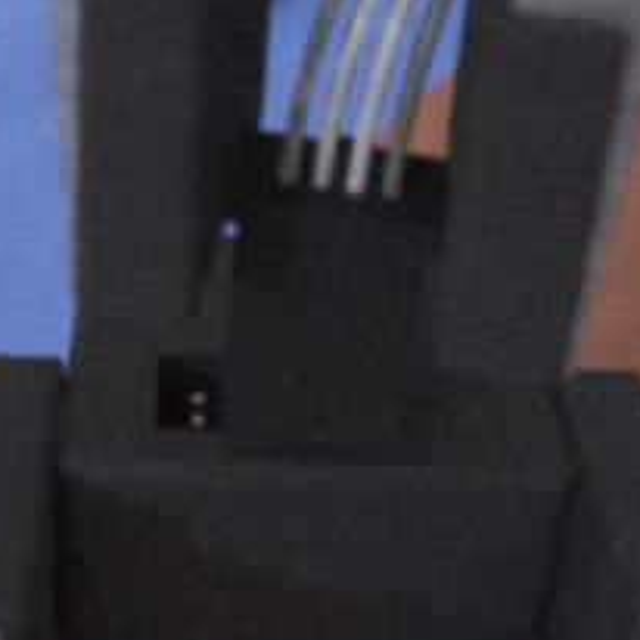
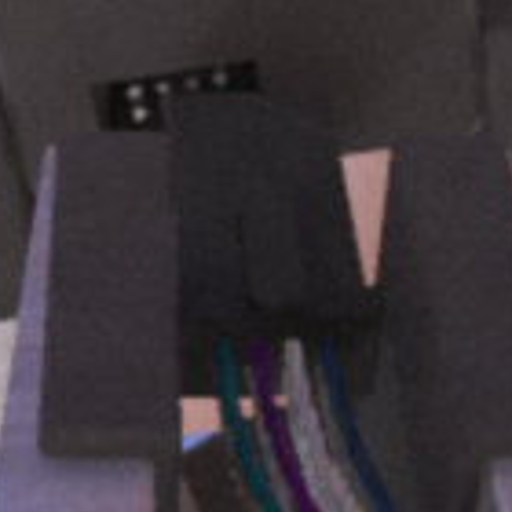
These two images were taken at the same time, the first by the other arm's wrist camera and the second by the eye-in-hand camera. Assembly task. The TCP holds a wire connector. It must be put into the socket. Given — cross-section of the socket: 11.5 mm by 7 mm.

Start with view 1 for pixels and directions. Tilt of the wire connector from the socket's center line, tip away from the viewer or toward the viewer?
away
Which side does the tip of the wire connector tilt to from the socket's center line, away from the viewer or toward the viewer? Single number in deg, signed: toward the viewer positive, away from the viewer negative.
-2.7
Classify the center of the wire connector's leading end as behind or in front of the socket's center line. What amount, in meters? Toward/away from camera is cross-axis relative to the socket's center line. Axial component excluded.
in front, 0.0012 m
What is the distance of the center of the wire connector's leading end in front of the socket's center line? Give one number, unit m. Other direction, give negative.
0.0012
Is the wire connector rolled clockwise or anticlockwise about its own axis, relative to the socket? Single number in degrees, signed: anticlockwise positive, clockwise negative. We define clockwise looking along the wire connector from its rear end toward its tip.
-11.8
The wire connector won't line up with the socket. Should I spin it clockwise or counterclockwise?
Spin it 11.8° counterclockwise.
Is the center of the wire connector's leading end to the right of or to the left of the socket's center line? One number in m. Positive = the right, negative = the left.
0.0044
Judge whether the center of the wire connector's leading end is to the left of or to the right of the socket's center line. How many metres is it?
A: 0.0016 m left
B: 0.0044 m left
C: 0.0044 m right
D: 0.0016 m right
C
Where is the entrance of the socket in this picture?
[244, 391]
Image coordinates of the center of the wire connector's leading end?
[311, 407]
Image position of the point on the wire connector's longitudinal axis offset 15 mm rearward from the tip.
[334, 219]
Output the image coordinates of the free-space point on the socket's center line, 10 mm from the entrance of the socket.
[254, 266]
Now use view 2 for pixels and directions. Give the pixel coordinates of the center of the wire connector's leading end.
[245, 125]
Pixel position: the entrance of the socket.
[180, 111]
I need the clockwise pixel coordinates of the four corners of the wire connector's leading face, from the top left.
[167, 89], [328, 89], [320, 159], [163, 160]
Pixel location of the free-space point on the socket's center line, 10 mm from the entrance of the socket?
[186, 222]
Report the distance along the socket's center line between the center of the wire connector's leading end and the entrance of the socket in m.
0.0004 m
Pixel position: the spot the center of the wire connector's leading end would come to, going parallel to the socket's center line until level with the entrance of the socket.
[244, 121]
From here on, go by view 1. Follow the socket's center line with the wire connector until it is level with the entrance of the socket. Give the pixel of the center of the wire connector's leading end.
[311, 412]
